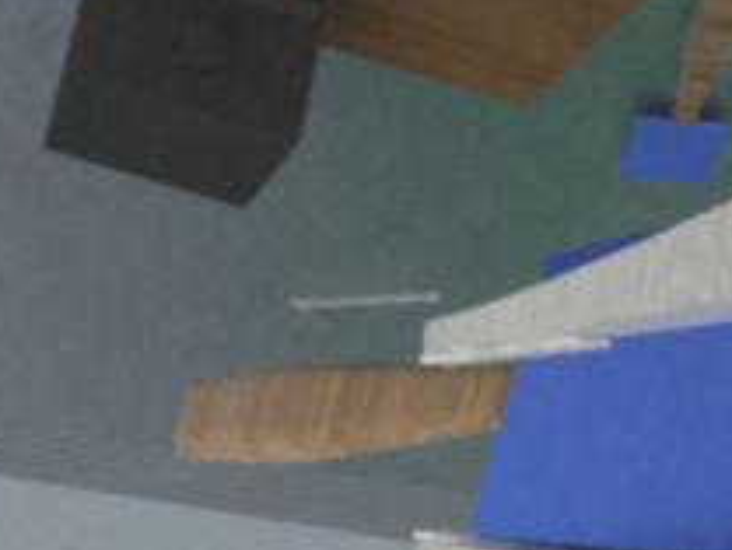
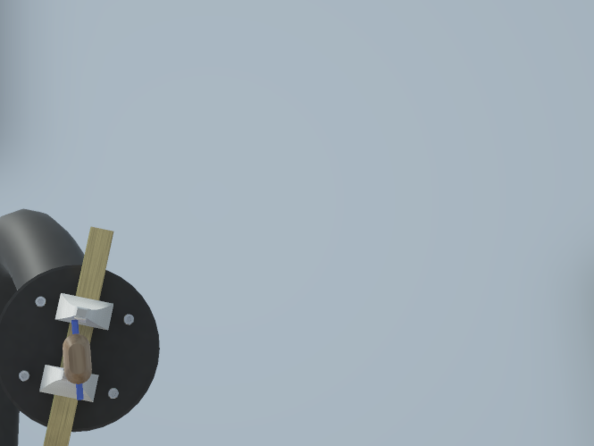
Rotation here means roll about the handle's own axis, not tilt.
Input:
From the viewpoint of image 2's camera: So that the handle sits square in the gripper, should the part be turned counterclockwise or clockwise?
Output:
Clockwise

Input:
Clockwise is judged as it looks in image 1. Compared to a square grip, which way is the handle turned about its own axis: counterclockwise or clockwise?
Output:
Clockwise

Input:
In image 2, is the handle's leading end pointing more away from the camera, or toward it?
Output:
Toward

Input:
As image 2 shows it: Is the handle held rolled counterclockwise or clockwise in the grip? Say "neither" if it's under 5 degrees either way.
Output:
Counterclockwise

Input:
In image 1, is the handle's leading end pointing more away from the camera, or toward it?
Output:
Away
